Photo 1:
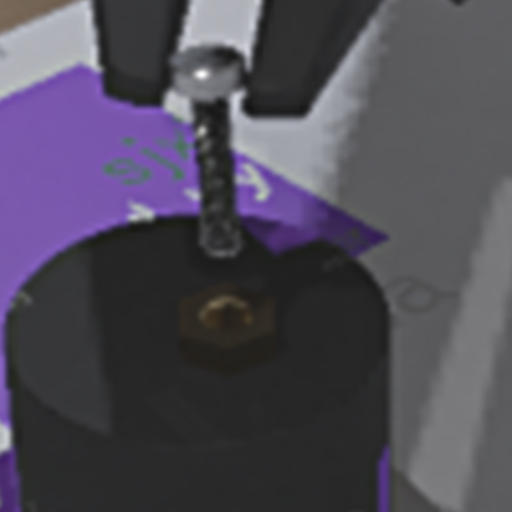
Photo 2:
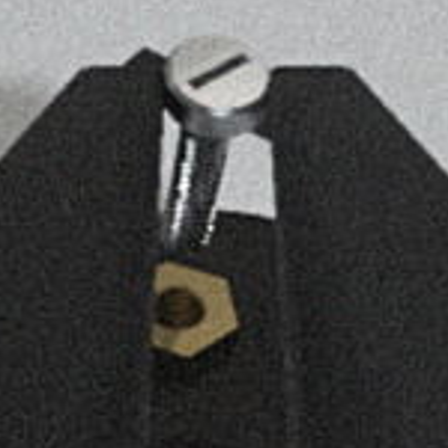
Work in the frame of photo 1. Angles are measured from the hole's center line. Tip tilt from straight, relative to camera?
11° toward the camera.
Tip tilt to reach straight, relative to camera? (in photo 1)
11° away from the camera.
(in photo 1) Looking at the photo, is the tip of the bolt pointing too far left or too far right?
It's pointing too far right.
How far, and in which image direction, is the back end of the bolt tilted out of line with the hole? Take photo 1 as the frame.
3° to the left
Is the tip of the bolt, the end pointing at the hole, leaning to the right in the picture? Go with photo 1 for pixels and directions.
Yes
